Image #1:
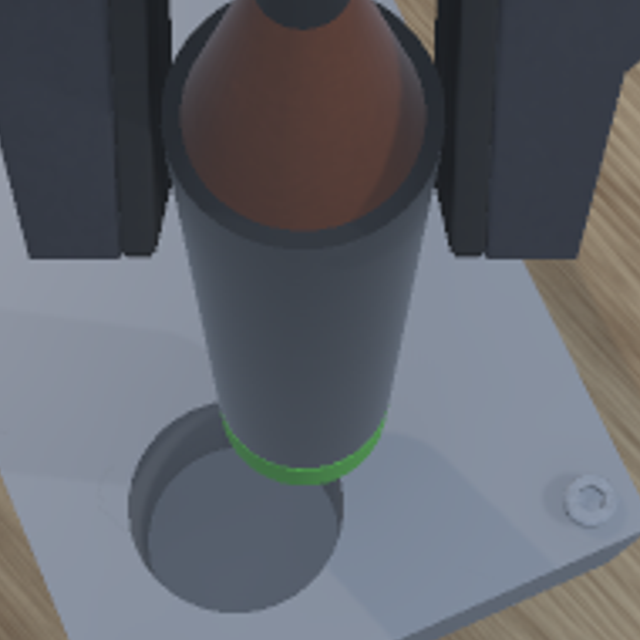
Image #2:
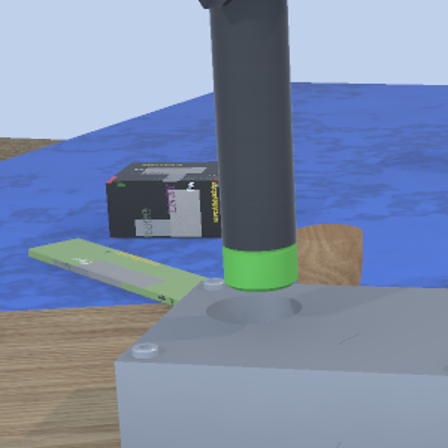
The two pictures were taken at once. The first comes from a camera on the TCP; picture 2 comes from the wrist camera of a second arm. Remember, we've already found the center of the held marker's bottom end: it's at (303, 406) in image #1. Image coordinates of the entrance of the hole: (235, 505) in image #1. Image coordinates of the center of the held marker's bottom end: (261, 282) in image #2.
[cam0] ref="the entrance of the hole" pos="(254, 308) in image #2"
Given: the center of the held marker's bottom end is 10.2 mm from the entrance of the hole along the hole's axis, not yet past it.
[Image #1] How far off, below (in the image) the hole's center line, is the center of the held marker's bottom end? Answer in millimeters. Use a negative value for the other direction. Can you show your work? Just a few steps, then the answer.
Leading end at (303, 406), hole at (235, 505)
Gap along the axis ≈ 10.2 mm
Pushed straight in, it lands at (303, 427)
Its miss has a component of 78.6 px toward the top of the picture
Scale that way ≈ 8.62 px/mm
Offset = 78.6 / 8.62 = 9.1 mm
Answer: -9.1
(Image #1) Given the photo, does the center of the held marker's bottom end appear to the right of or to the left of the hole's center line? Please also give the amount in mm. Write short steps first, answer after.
Leading end at (303, 406), hole at (235, 505)
Gap along the axis ≈ 10.2 mm
Pushed straight in, it lands at (303, 427)
Its miss has a component of 67.6 px to the right
Scale that way ≈ 8.79 px/mm
Offset = 67.6 / 8.79 = 7.7 mm
Answer: 7.7 mm right
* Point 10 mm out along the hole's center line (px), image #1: (232, 489)
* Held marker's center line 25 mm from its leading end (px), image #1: (303, 345)
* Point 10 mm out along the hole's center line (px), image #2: (252, 270)
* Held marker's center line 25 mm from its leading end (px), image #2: (256, 181)
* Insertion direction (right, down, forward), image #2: [0.02, 0.96, 0.29]
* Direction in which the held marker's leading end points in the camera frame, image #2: [0.02, 0.96, 0.29]
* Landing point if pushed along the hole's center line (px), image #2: (263, 322)
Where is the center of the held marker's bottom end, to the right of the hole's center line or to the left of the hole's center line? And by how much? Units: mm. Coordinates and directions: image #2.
2.1 mm right
